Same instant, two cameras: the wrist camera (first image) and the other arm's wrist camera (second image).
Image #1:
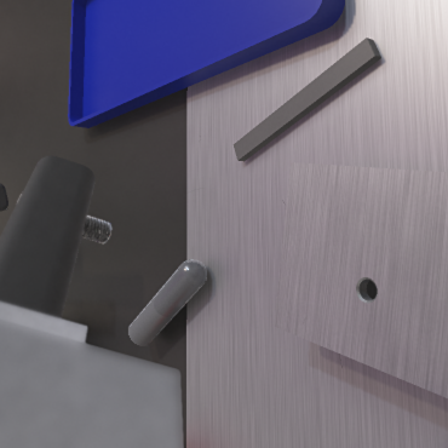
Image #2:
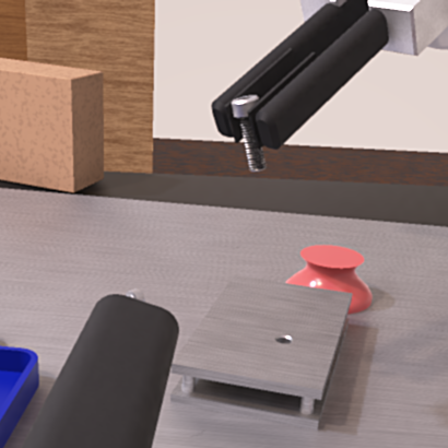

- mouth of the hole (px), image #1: (366, 290)
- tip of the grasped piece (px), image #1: (106, 233)
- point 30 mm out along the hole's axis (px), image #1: (295, 293)
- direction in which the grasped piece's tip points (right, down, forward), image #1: [0.81, 0.35, 0.47]
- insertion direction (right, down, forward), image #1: [0.84, 0.10, 0.54]
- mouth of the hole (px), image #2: (283, 339)
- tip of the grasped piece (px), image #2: (258, 169)
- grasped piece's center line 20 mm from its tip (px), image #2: (247, 111)
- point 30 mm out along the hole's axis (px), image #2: (290, 272)
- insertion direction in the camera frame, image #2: [-0.08, 0.90, 0.43]
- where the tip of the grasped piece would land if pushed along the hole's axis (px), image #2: (243, 362)
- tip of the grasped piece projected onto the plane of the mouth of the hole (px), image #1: (306, 239)
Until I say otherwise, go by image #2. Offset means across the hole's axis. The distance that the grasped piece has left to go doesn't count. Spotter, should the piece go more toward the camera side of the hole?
No
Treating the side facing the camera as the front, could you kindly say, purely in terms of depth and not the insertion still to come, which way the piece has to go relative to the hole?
Toward the back
